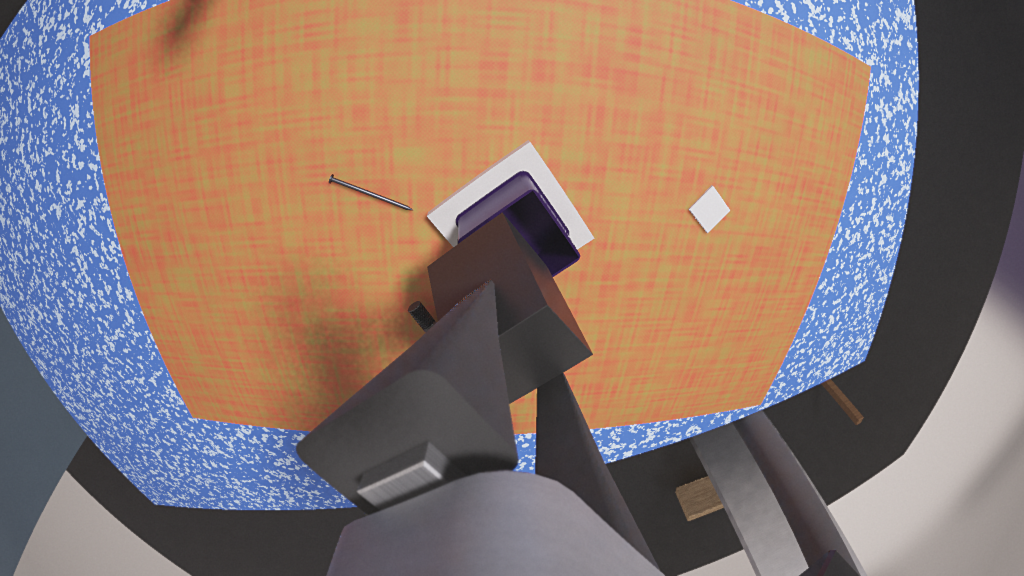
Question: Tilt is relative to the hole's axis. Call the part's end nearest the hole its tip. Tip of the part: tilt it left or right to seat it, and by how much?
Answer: Right by 7.5°

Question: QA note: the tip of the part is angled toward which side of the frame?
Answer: Left

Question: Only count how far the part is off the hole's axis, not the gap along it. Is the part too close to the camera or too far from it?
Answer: Too far

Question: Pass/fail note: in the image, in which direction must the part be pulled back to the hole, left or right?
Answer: Right

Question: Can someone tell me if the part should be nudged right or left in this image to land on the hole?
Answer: It should be nudged right.

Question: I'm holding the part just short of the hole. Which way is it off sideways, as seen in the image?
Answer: Left.

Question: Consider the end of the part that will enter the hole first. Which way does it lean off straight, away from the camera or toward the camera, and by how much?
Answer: Toward the camera, 15.2°
